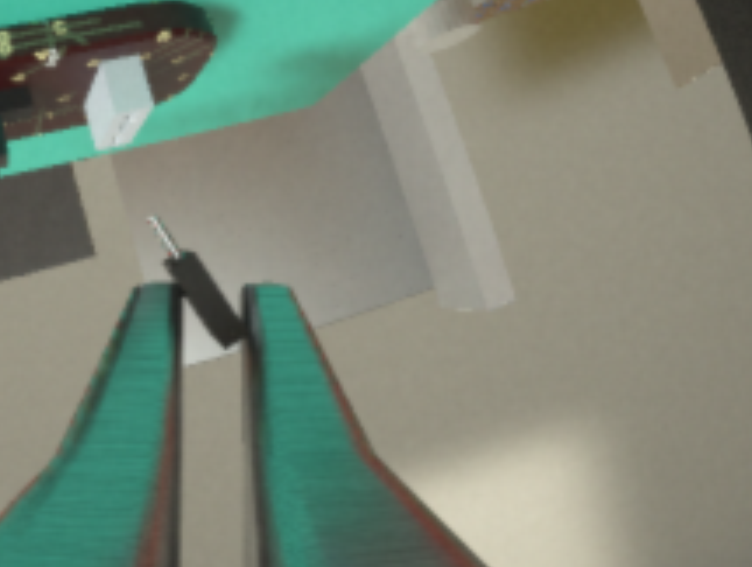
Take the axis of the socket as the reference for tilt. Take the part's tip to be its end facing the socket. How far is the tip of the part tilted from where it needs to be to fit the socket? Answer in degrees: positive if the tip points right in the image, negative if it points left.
-17°
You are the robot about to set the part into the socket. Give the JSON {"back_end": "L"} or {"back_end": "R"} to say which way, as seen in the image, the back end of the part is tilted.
{"back_end": "R"}
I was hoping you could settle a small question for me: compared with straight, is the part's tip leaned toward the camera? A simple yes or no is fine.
Yes
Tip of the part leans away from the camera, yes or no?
No
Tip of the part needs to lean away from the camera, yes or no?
Yes
